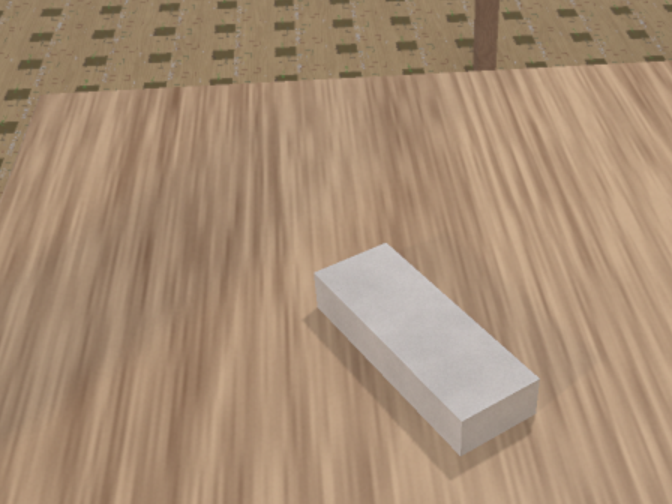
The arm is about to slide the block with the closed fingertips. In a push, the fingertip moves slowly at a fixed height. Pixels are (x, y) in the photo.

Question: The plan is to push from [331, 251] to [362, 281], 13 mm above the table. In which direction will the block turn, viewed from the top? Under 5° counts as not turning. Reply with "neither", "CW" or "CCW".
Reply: neither
